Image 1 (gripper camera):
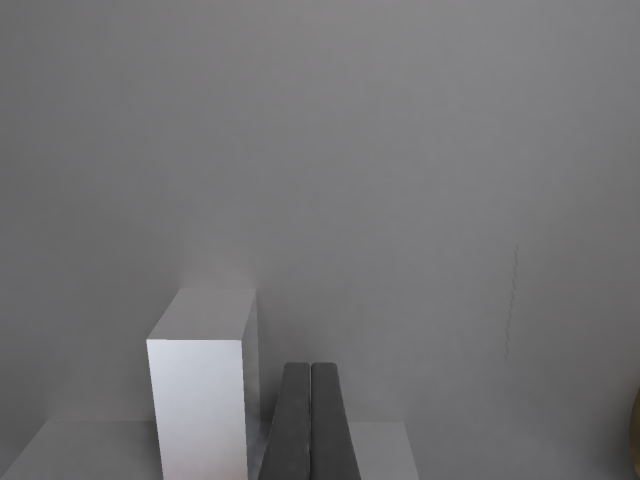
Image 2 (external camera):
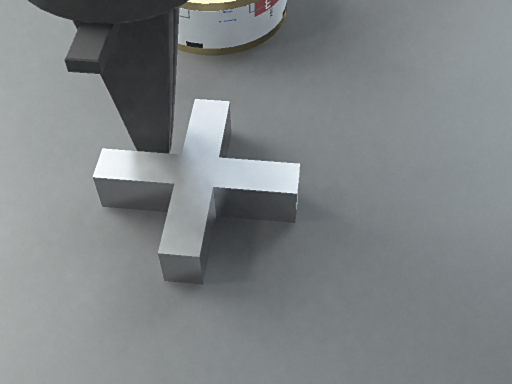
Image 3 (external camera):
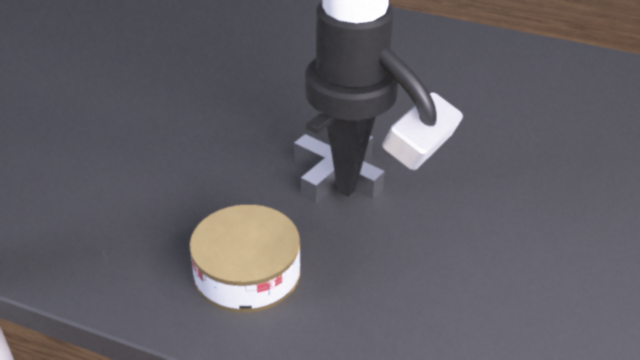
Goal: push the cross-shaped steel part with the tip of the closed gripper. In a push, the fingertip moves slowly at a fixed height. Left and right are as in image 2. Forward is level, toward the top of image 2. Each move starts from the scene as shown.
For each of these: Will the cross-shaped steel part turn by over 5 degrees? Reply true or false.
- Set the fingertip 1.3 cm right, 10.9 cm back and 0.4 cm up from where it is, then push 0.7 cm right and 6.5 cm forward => false
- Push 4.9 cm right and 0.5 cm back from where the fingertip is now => true
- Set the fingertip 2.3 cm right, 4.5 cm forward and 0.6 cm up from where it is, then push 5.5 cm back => false
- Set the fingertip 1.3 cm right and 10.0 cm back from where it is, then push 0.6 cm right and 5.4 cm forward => false
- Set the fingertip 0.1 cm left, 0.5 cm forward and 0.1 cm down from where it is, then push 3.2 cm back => true
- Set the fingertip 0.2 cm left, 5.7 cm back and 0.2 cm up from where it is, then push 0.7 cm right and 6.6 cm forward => true
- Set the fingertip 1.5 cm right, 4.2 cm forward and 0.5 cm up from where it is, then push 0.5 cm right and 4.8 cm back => false
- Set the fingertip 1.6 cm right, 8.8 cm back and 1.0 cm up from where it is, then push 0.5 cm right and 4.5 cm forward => false
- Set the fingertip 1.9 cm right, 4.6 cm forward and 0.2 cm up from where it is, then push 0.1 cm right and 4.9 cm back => false
